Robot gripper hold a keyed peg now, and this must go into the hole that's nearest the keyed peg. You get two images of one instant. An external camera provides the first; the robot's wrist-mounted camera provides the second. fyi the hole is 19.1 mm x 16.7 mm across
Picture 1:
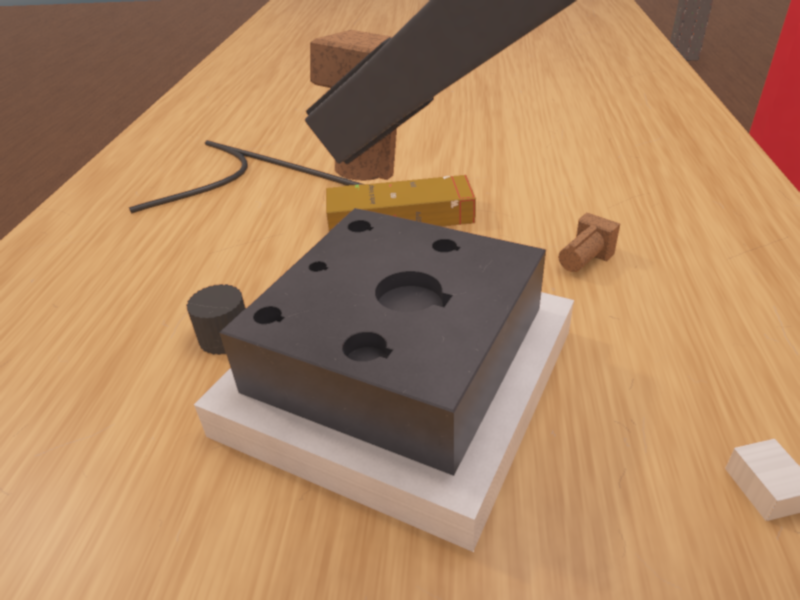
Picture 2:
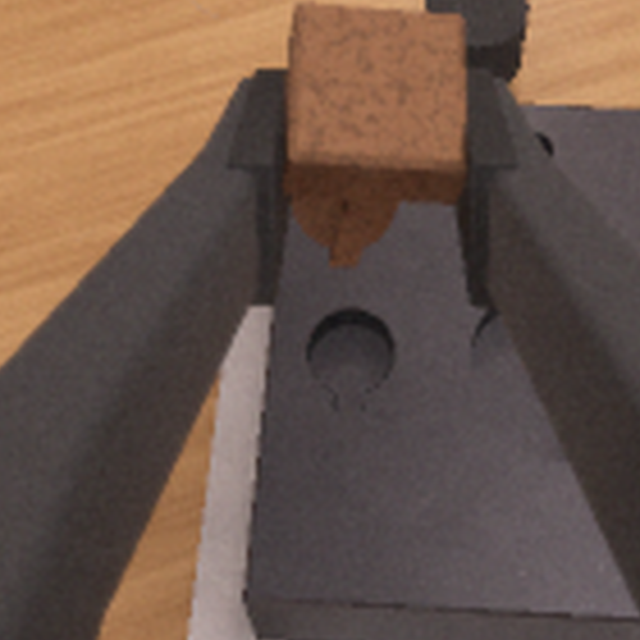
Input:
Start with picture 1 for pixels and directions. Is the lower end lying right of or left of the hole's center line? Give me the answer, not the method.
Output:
right

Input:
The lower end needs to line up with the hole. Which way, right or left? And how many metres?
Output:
left, 0.0049 m

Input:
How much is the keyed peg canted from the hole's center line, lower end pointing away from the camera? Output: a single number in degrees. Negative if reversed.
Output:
-5

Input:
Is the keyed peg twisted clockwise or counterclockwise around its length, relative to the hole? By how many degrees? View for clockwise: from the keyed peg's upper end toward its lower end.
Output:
counterclockwise, 3°

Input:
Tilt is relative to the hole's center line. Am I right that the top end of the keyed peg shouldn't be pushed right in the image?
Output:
Yes

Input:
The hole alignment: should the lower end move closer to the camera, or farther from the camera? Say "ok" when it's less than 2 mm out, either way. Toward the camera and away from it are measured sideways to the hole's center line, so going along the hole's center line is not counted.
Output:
farther

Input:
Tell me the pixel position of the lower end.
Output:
(360, 171)

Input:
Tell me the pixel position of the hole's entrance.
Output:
(364, 345)

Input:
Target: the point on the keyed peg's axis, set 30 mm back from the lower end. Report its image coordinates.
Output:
(364, 66)

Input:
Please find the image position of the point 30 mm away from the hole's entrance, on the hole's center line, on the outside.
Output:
(356, 281)

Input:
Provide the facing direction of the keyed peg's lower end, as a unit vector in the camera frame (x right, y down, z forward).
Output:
[-0.08, 0.84, 0.54]

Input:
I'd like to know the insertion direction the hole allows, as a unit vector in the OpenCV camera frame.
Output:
[0.05, 0.79, 0.62]

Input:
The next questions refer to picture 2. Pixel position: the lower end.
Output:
(343, 199)

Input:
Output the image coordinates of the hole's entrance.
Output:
(351, 350)

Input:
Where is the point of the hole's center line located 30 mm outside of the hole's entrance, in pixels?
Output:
(348, 285)

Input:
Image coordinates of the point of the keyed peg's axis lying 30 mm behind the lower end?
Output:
(372, 106)

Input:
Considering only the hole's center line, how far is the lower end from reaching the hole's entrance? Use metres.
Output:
0.0727 m

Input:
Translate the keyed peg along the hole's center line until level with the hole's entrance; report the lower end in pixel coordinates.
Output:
(350, 380)

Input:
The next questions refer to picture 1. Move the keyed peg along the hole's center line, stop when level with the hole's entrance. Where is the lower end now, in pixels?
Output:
(378, 349)

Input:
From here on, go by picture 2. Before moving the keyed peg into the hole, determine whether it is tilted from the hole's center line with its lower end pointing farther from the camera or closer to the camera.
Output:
farther

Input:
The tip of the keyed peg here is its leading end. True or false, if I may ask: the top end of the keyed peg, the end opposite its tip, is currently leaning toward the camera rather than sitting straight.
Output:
True
